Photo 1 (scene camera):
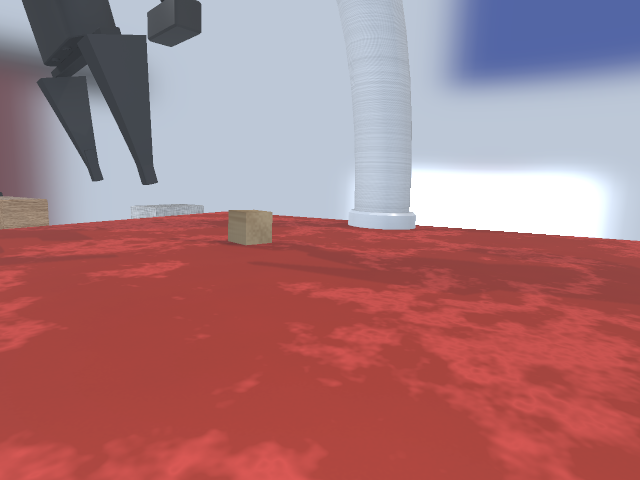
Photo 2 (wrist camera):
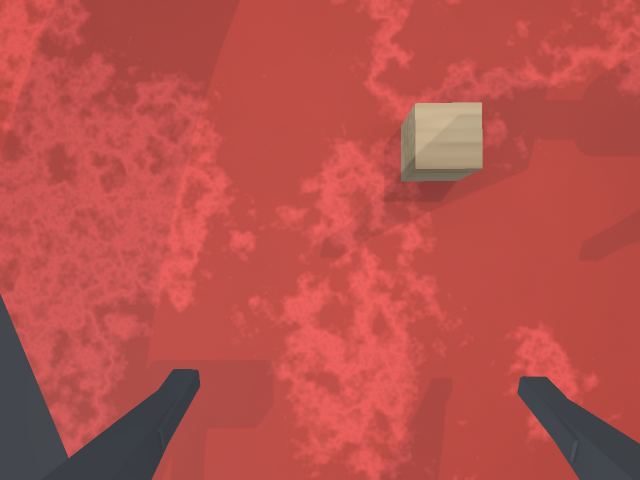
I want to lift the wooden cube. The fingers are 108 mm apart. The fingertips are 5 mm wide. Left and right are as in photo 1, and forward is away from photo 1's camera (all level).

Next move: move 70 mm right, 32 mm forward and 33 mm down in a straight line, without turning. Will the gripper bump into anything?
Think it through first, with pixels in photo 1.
Path of the gripper's tip: (120, 182) to (223, 225)
Height above the table: 47 mm to 14 mm
Nothing is in the way.
Answer: No
